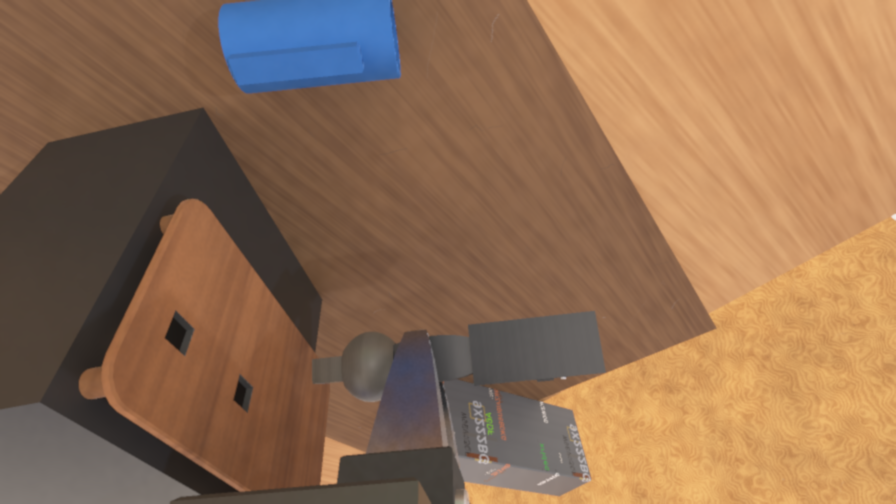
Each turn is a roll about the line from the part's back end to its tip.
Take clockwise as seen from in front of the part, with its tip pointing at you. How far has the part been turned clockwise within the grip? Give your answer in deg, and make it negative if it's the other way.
28
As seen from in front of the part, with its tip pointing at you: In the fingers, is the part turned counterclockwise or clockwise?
clockwise
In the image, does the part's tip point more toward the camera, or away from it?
away
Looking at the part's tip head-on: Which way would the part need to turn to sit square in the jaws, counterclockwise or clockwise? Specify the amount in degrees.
28° counterclockwise
